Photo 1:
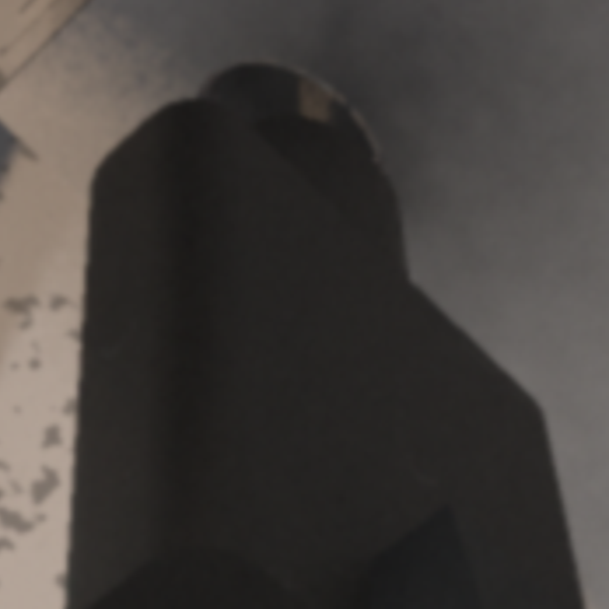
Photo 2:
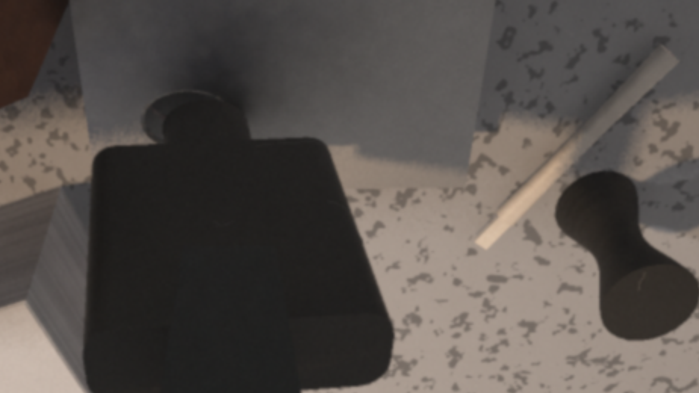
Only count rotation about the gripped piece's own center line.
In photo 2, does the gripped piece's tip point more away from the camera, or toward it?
away
